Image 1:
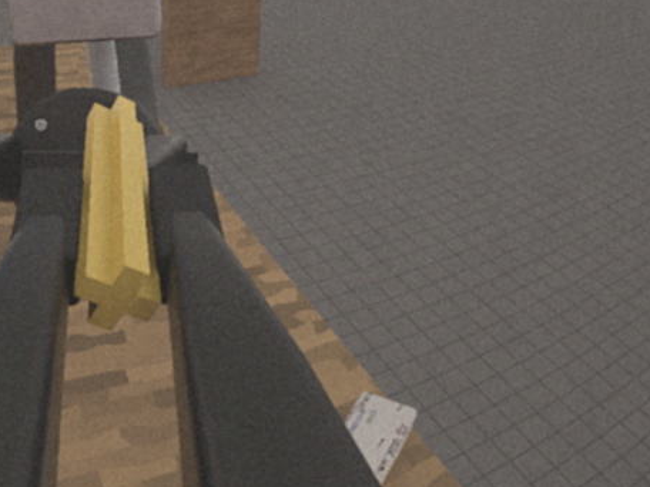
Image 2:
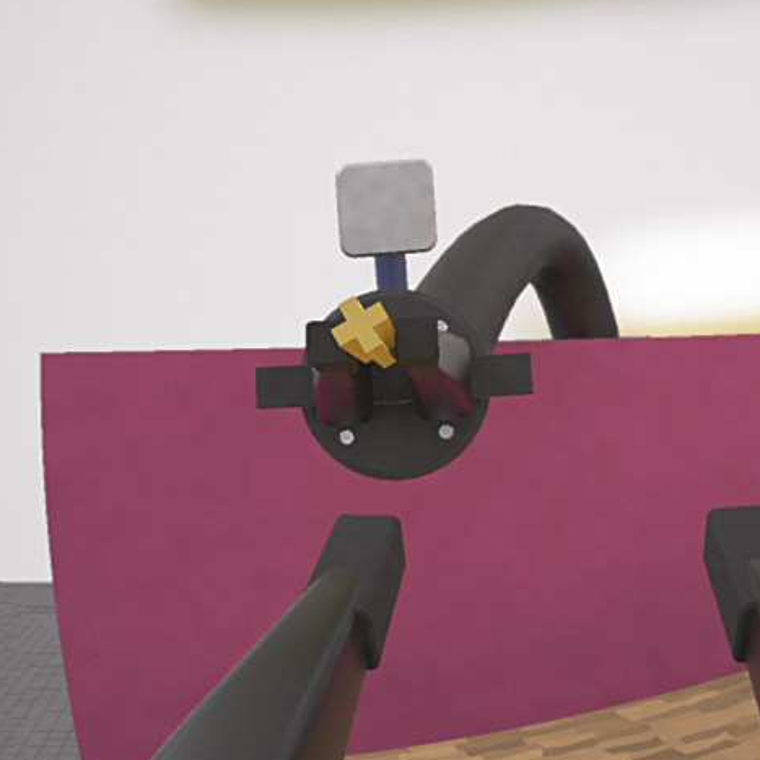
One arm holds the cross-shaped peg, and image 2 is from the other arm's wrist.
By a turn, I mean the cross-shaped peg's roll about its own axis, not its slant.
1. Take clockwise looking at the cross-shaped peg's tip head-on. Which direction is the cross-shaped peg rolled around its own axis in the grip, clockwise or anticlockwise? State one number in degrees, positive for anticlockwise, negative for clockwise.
27
